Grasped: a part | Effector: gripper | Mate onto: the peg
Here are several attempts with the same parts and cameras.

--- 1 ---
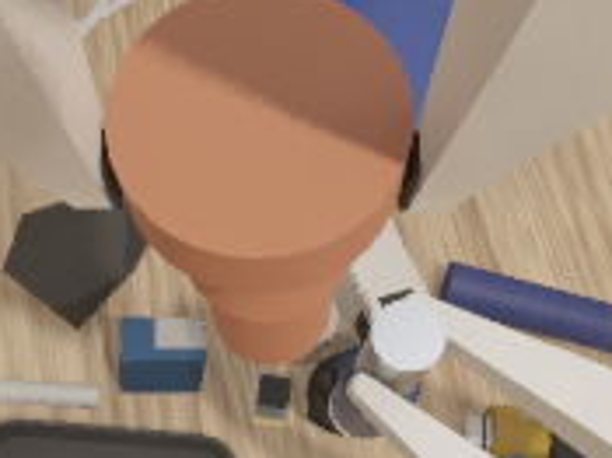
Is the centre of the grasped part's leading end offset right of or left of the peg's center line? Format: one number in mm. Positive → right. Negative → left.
-33.2
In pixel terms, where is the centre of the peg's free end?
(408, 335)

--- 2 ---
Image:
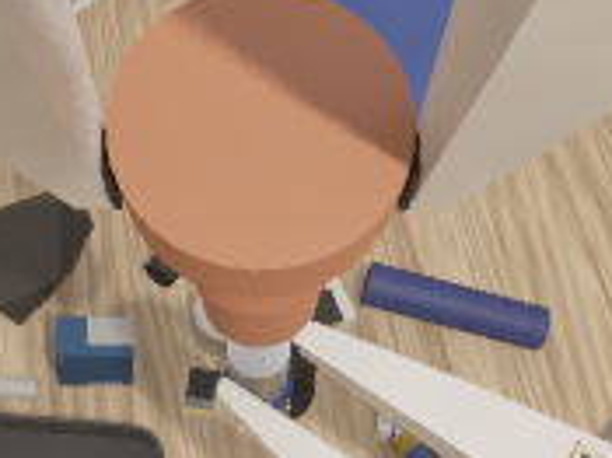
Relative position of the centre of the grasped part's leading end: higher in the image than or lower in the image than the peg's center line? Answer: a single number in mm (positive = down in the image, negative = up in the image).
0.0
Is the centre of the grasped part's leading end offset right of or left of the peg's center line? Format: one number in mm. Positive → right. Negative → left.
0.0
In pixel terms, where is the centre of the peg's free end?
(258, 346)

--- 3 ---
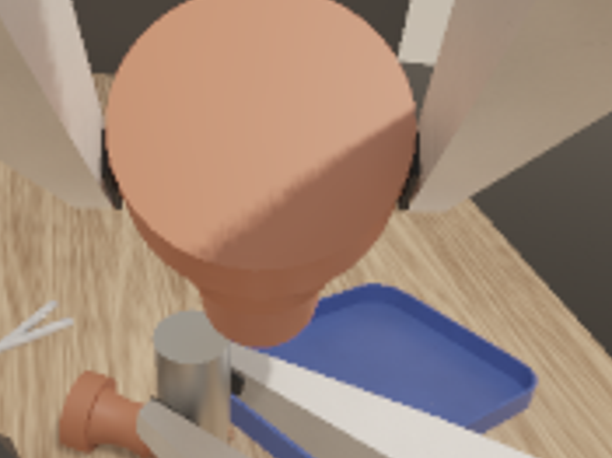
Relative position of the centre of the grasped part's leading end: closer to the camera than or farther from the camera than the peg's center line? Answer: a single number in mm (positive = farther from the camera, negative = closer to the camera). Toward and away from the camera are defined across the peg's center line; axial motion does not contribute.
-0.5
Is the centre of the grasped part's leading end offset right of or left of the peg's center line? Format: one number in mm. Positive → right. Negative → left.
+15.8
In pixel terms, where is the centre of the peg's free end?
(191, 336)

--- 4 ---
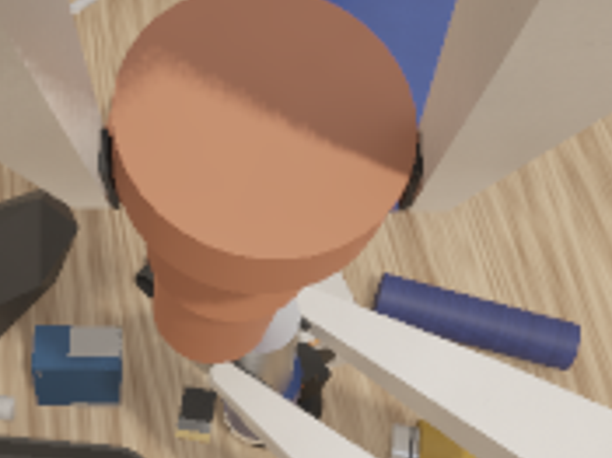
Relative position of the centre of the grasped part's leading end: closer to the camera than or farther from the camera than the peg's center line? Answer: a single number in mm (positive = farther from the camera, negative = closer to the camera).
-1.2
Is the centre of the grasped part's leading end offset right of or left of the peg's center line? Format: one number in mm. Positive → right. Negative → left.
-11.4
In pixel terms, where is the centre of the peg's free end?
(261, 315)

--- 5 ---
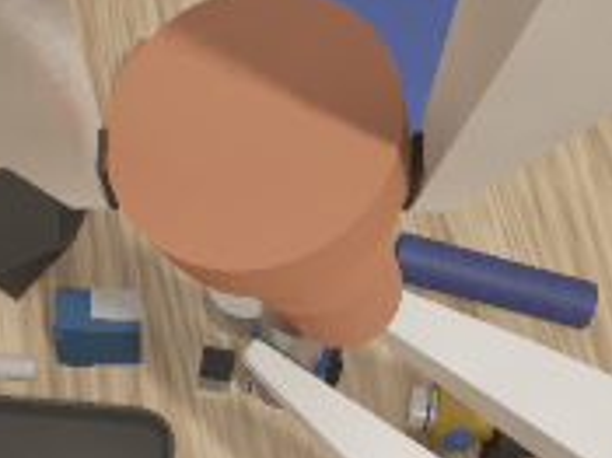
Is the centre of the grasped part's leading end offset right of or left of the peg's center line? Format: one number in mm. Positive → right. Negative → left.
+9.5
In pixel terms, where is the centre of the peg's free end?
(298, 299)

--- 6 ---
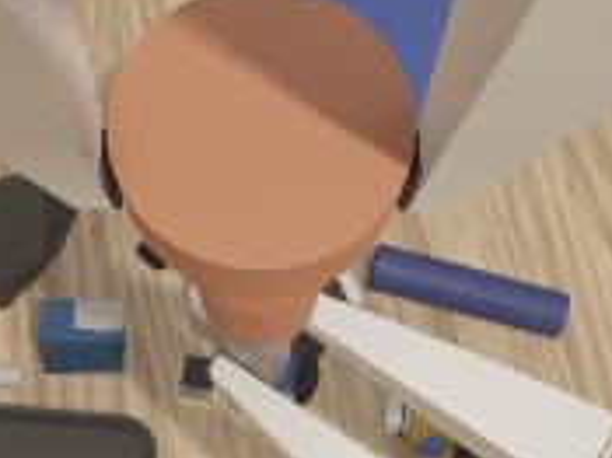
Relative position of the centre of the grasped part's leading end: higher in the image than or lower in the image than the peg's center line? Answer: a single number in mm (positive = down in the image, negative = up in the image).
0.0
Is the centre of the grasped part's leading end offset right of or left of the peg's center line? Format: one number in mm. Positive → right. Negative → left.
0.0
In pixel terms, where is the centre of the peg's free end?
(258, 319)

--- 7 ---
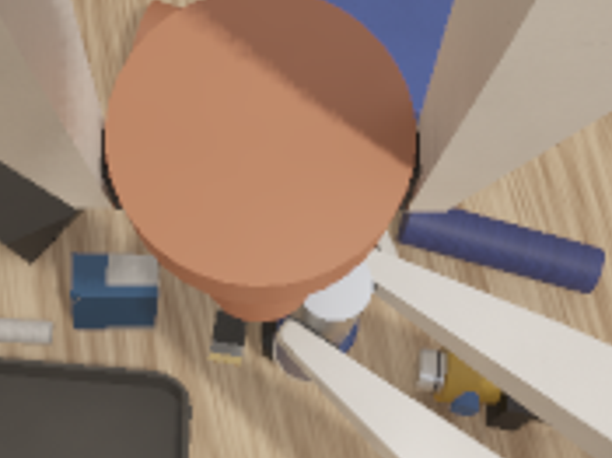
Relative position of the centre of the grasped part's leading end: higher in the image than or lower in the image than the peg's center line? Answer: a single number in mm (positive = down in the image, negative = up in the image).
-0.6
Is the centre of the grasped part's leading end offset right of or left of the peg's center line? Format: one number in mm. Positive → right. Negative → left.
-19.1
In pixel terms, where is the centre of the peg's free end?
(335, 283)
